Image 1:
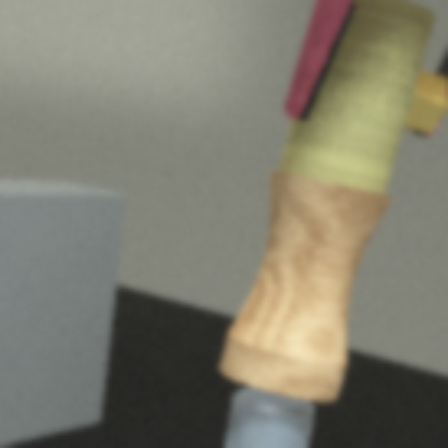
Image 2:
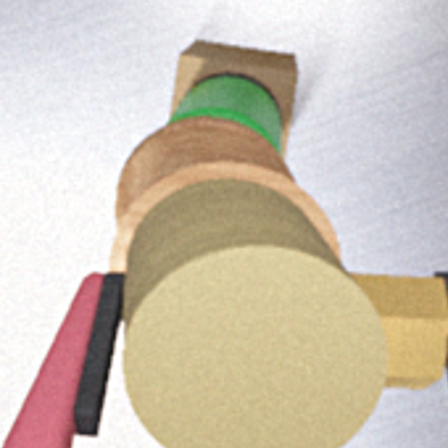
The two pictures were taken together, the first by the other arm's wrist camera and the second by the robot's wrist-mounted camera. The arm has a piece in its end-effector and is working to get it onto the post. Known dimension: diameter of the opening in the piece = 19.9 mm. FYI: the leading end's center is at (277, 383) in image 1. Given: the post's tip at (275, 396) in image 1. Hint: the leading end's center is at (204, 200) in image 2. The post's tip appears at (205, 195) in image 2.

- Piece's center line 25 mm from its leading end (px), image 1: (306, 275)
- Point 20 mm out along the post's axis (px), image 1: (290, 311)
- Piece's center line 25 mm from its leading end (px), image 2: (214, 235)
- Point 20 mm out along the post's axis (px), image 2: (197, 222)
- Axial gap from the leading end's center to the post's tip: 3.3 mm
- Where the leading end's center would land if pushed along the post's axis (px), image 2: (205, 196)
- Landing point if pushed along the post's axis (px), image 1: (275, 397)

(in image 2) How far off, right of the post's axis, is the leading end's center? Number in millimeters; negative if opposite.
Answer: 0.0

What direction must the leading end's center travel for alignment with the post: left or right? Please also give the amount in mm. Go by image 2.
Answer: 0.0 mm

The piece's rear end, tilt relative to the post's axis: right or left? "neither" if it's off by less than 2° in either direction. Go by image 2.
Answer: Right

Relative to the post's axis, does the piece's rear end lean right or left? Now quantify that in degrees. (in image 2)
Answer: 7° right
